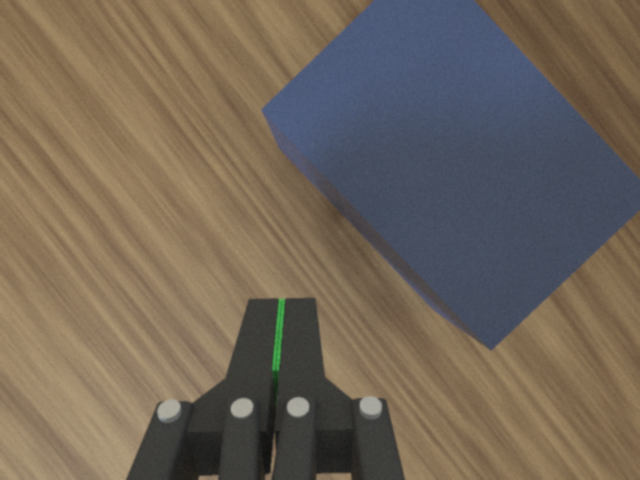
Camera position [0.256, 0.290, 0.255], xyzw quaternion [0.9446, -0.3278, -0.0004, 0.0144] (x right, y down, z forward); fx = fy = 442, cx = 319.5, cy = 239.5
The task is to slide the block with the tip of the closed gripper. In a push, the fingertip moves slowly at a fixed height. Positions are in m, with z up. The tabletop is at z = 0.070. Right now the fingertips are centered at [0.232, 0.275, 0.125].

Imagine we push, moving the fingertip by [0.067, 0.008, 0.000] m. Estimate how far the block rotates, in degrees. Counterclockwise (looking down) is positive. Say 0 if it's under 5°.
0

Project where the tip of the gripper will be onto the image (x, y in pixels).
[446, 157]

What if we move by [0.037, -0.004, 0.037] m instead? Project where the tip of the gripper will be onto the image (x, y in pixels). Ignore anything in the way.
[420, 263]
